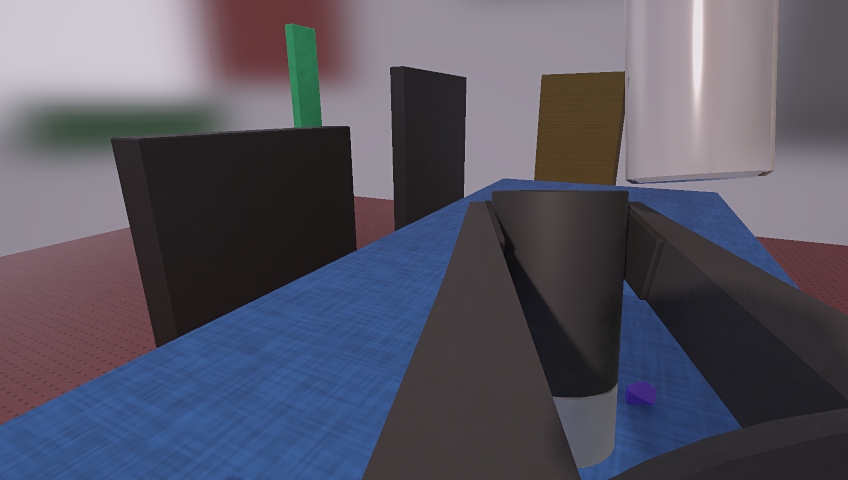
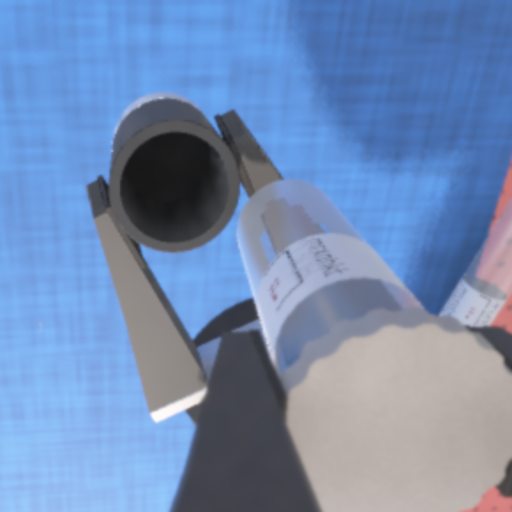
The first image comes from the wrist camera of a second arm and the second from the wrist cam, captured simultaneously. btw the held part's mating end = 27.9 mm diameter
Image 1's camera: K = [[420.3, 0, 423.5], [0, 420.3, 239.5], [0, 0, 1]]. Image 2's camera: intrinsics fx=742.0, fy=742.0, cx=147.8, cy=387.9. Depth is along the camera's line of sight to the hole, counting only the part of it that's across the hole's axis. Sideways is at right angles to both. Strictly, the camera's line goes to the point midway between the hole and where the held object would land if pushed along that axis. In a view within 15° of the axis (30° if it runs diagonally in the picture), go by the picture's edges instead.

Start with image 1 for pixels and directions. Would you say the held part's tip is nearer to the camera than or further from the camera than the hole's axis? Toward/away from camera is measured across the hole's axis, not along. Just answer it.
Nearer

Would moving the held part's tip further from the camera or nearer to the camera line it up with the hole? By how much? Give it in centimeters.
1.18 cm further

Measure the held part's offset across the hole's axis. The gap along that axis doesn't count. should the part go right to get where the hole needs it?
no

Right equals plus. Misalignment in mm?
31.0 mm

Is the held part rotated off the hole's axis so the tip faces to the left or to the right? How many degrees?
3.2° right

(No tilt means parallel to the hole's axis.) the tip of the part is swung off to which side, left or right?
right
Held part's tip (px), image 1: (693, 180)
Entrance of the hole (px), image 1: (557, 190)
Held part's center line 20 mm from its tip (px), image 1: (694, 89)
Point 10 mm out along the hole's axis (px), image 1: (558, 154)
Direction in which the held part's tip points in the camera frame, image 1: [0.05, 0.99, 0.09]
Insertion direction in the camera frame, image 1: [0.00, 0.99, 0.12]
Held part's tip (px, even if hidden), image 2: (286, 229)
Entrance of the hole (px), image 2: (174, 189)
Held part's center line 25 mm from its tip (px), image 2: (300, 254)
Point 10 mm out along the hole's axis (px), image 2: (176, 197)
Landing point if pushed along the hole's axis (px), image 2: (284, 226)
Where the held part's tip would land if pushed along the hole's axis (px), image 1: (693, 190)
